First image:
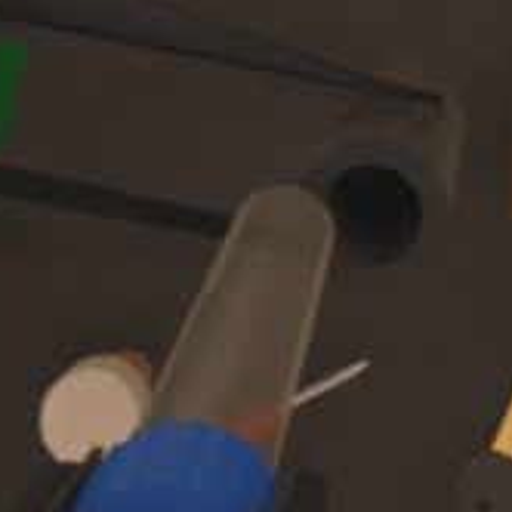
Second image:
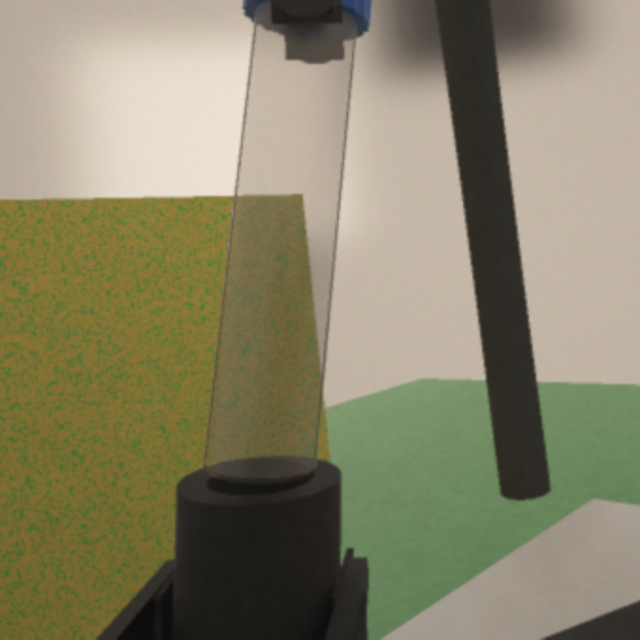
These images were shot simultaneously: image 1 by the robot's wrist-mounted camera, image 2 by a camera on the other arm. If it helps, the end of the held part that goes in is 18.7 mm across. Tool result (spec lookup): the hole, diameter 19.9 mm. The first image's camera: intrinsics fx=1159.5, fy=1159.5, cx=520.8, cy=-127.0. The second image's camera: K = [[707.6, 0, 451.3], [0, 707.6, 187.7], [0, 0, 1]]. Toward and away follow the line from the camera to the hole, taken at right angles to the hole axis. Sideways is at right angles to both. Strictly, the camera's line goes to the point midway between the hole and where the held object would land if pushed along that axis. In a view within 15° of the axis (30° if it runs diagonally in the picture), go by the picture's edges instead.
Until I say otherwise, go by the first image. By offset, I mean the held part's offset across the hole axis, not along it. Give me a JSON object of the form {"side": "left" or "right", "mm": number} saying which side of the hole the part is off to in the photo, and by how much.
{"side": "left", "mm": 13.6}

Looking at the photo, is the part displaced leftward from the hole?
Yes

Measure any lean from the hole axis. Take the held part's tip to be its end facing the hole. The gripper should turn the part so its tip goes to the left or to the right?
So the tip goes to the right.

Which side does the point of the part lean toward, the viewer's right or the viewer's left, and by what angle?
The viewer's left, 4°

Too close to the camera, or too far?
Too far.

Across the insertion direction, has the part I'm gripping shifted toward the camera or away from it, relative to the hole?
It has shifted away from the camera.

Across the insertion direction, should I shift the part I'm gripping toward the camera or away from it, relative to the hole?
I should shift it toward the camera.

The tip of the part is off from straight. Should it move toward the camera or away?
away

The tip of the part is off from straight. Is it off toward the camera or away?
toward

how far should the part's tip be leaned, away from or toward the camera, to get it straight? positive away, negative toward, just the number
+4°
